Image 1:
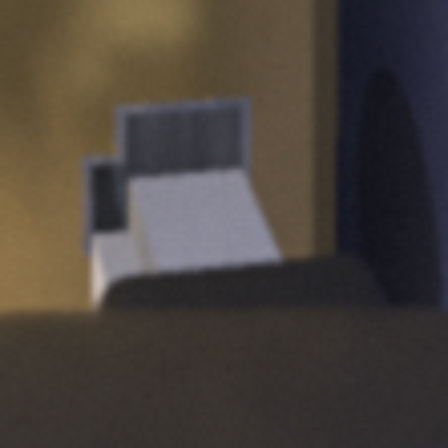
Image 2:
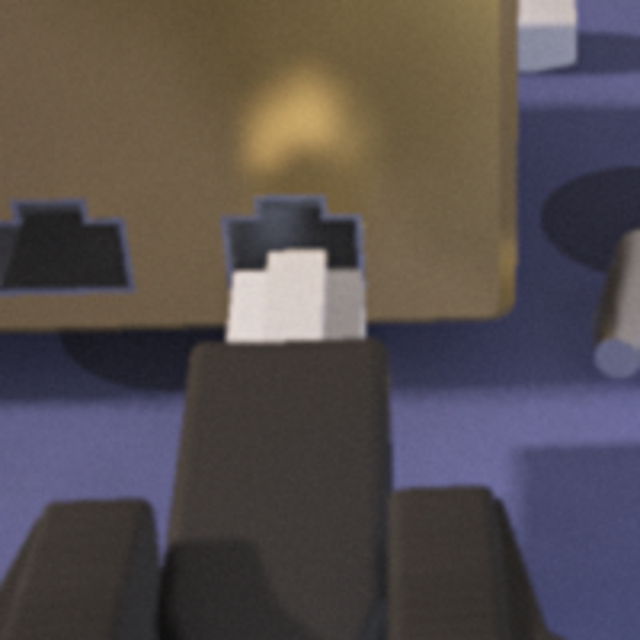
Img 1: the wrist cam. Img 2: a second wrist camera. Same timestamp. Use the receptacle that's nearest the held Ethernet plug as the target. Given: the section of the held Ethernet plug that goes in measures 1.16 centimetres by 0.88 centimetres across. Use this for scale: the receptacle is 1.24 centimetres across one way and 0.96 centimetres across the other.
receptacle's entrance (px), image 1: (184, 200)
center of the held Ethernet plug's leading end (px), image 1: (185, 263)
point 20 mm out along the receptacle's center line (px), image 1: (230, 368)
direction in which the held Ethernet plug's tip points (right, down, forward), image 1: [-0.18, -0.24, 0.96]
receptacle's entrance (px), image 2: (294, 252)
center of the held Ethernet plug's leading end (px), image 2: (301, 298)
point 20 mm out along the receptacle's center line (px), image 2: (286, 370)
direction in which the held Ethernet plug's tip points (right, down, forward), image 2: [-0.12, -0.65, 0.75]
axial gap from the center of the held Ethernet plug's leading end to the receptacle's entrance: 10.1 mm
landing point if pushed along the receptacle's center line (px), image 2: (304, 242)
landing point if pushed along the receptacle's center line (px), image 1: (165, 186)
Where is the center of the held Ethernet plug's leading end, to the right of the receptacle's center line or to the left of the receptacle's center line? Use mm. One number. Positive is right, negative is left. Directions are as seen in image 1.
-0.9
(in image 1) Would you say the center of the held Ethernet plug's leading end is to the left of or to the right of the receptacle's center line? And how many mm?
0.9 mm left
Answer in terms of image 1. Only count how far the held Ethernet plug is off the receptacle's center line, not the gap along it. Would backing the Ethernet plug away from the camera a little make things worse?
No
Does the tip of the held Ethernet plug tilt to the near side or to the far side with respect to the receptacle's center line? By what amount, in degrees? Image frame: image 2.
3° to the near side
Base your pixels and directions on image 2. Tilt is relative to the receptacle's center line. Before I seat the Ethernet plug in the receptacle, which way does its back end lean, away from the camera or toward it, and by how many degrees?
Away from the camera, by 3 degrees.
